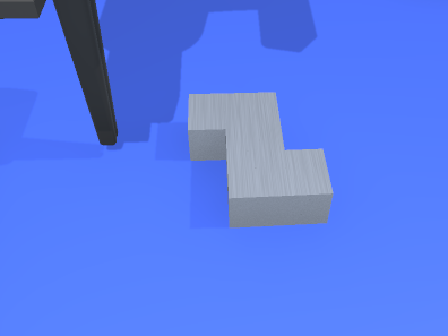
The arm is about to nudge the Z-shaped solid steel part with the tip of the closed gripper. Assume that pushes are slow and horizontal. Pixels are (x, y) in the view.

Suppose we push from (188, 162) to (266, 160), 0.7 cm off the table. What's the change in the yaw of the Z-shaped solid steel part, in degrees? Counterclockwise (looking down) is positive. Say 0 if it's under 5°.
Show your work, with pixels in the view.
In the view, it goes mostly right.
The center of mass is at (254, 155). Projected to the push's height, it's at (253, 161).
The push's line passes through the center of mass.
Pushing right, through the center of mass, slides it with almost no turn.
Answer: 0
